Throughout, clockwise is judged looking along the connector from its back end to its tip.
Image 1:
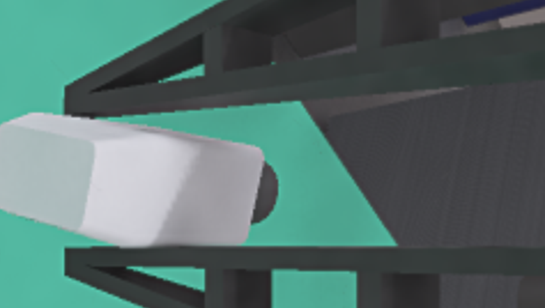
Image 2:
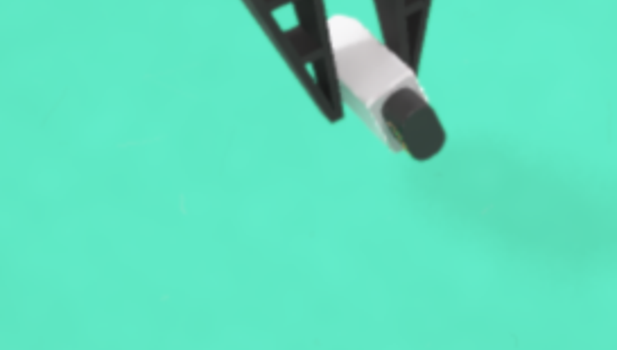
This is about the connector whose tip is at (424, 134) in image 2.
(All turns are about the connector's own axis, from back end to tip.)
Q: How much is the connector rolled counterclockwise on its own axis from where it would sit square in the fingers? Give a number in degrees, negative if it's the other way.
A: -14
